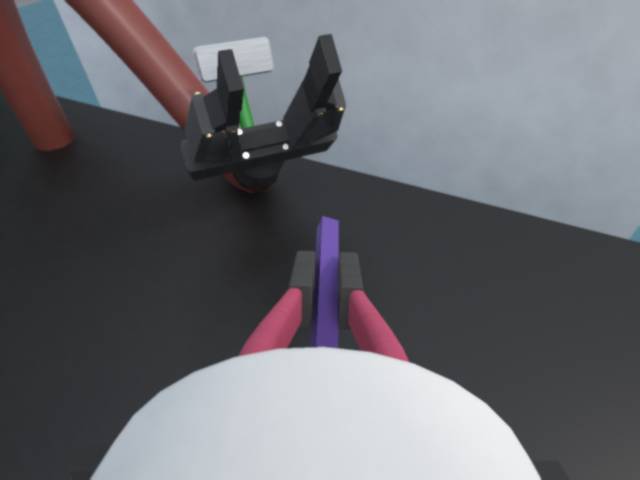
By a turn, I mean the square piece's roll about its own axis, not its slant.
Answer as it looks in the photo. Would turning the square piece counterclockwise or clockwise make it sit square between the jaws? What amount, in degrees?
19° counterclockwise
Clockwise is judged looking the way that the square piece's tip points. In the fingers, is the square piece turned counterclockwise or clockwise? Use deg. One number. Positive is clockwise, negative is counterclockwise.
19
